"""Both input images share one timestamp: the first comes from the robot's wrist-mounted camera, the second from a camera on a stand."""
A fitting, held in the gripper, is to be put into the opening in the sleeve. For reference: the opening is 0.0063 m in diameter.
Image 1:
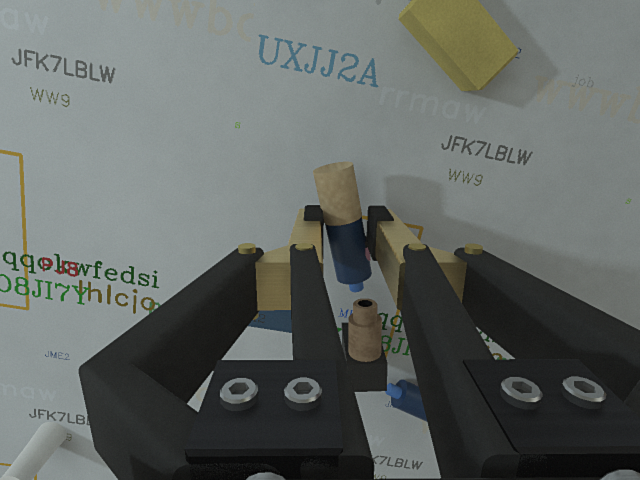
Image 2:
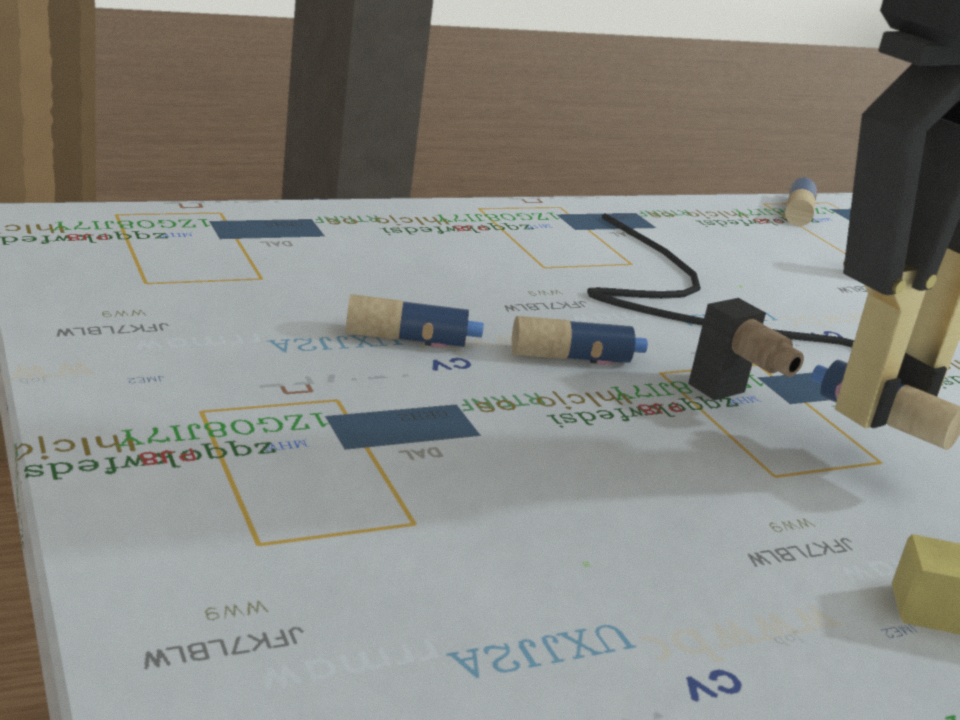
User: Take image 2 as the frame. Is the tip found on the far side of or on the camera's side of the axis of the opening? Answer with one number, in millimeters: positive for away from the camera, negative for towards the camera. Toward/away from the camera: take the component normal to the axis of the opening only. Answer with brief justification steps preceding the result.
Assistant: Image 2: tip at [815, 372], opening at [794, 364]
Image 1: tip at [356, 288], opening at [365, 303]
Let g be the gap along the axis, d the offset away from image 2's camera, and s the offset downward in image 2
s ≈ -1.4 mm
In image 2 it looks 7.5 mm out along the axis: 0.86 g + 0.51 d = 7.5
In image 1 it looks -3.4 mm across the axis (right is positive): -0.94 d + 0.35 s = -3.4
Solving: g = 6.9 mm, d = 3.1 mm
Answer: +3.1
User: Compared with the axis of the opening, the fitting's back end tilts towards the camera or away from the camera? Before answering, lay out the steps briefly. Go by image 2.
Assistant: If it were straight, the fitting would be seen about 60° from end-on
It's seen about 68° from end-on
Its back end leans 68 - 60 = 8° away from the camera, so its tip points towards the camera
Answer: away
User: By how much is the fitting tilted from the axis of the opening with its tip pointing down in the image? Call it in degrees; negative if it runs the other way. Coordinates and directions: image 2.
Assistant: +7
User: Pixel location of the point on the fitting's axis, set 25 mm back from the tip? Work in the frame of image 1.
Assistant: [345, 233]
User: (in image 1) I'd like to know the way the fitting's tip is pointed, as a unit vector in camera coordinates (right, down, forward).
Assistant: [0.20, 0.91, 0.37]
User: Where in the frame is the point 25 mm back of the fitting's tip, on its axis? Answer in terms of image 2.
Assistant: [880, 398]
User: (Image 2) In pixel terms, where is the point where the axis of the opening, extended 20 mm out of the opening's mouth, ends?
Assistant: [839, 390]
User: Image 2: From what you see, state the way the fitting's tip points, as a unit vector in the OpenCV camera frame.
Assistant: [-0.72, -0.36, 0.60]
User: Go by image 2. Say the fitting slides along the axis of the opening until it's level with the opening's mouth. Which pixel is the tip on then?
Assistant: [800, 363]
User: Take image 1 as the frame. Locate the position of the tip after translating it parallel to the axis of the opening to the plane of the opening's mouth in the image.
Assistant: [356, 303]
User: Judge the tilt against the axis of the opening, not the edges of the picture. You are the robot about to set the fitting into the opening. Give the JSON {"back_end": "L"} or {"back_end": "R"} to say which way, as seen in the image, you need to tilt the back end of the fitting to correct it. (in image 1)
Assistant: {"back_end": "R"}
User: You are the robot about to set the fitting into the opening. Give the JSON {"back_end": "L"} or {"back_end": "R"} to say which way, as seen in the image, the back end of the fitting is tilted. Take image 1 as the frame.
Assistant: {"back_end": "L"}
